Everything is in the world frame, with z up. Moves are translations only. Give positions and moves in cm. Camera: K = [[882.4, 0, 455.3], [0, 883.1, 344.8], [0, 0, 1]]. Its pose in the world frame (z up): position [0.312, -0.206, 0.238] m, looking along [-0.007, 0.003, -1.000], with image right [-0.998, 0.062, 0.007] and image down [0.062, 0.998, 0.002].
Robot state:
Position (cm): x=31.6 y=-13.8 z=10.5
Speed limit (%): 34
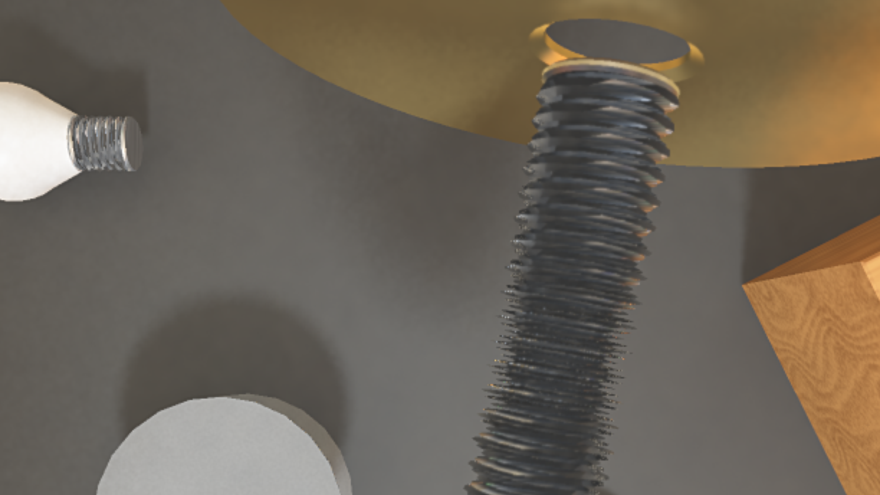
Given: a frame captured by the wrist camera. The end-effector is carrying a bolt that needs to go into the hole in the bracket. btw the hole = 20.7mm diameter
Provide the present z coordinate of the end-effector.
10.5
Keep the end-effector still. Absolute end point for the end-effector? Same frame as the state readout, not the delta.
x=31.6 y=-13.8 z=10.5
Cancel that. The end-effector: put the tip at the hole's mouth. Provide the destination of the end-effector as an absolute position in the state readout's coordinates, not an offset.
x=31.5 y=-14.2 z=10.5
